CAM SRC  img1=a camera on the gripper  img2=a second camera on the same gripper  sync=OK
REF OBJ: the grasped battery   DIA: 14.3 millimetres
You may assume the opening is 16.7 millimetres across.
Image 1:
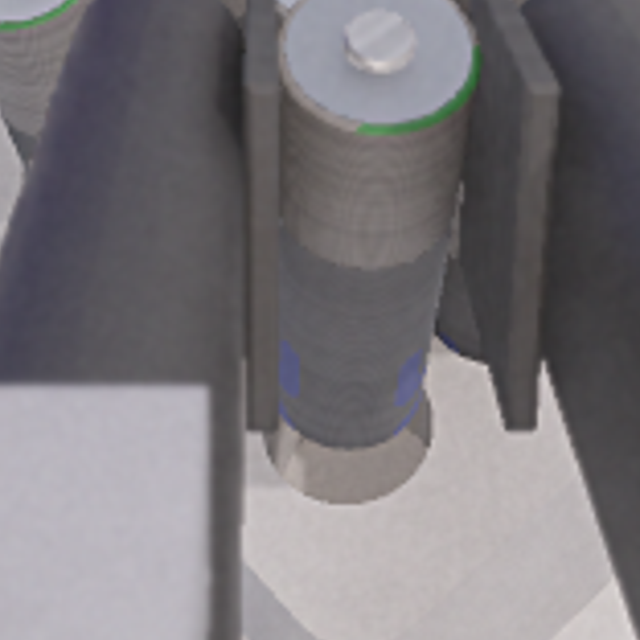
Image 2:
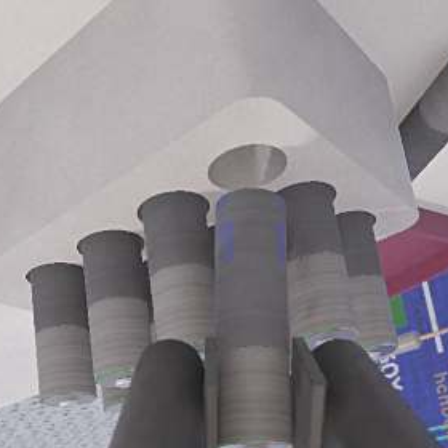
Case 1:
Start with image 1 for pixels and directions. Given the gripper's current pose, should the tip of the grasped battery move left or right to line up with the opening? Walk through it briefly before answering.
Tip at [346, 380], opening at [347, 423]
Gap along the axis ≈ 8.0 mm
Pushed straight in, it lands at [353, 418]
Its miss has a component of 7.1 px right
Scale that way ≈ 10.29 px/mm
Offset = 7.1 / 10.29 = 0.7 mm
Answer: Left
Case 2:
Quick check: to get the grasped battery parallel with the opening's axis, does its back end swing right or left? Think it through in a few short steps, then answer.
Tip at [346, 380]
50 mm back along its center line: [378, 47]
If it were straight, that would be at [281, 52]
The difference has a component of 95.9 px right
At about 14.47 px/mm, that's 95.9 / 14.47 = 6.6 mm
Its back end leans asin(6.6 / 50) = 8° that way, so its tip points left
Answer: Left
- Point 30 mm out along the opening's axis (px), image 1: [315, 265]
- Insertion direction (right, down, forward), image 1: [0.13, 0.60, 0.79]
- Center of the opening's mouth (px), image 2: [247, 168]
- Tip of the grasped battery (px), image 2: [250, 205]
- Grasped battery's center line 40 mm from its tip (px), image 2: [253, 396]
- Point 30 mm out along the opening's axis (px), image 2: [270, 304]
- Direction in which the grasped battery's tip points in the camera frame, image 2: [0.00, -0.97, 0.24]
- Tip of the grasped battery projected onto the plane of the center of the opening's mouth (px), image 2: [244, 170]
